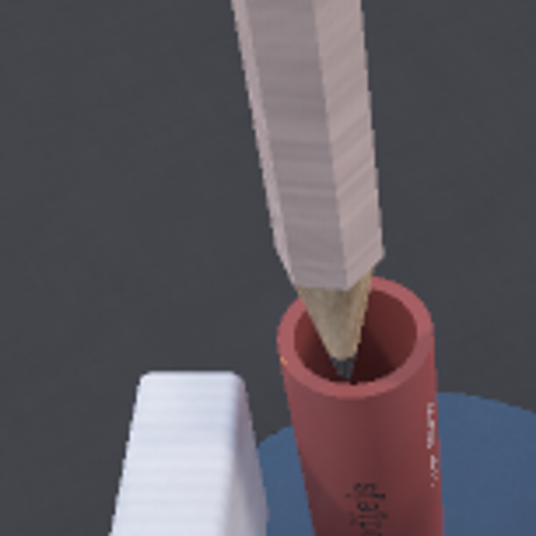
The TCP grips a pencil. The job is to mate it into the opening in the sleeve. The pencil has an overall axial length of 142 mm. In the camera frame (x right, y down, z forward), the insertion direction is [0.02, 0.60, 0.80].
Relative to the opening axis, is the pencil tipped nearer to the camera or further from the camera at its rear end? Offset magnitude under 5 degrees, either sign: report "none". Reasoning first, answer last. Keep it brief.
If it were straight, the pencil would be seen about 37° from end-on
It's seen about 37° from end-on
Its rear end leans 37 - 37 = 0°
So: none

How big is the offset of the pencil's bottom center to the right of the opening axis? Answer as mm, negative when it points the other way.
-1.2

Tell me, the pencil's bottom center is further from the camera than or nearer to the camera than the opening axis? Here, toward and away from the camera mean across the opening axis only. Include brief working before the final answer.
Bottom at (346, 375), opening at (355, 334)
Gap along the axis ≈ 0.2 mm
Pushed straight in, it lands at (346, 376)
Its miss has a component of 40.5 px nearer to the camera
Scale that way ≈ 9.19 px/mm
Offset = 40.5 / 9.19 = 4.4 mm
So: Nearer
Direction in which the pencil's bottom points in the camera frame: [0.02, 0.61, 0.79]
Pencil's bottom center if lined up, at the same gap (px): (355, 333)
